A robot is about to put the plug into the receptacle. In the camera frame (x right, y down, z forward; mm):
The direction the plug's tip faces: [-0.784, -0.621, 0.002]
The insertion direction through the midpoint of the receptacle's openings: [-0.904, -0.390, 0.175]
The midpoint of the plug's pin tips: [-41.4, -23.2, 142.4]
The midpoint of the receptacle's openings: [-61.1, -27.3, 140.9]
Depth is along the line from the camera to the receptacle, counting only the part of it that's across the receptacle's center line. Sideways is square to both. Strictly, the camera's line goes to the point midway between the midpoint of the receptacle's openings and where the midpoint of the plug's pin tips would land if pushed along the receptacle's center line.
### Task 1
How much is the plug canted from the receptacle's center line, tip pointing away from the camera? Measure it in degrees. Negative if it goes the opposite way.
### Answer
-10

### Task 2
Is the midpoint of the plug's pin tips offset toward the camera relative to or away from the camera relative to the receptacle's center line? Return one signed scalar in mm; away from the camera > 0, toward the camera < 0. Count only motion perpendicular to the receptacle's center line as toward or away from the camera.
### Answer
4.9

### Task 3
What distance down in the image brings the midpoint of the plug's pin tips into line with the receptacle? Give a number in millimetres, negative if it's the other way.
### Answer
3.9

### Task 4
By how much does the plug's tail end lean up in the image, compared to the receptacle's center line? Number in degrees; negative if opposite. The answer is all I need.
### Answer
-15
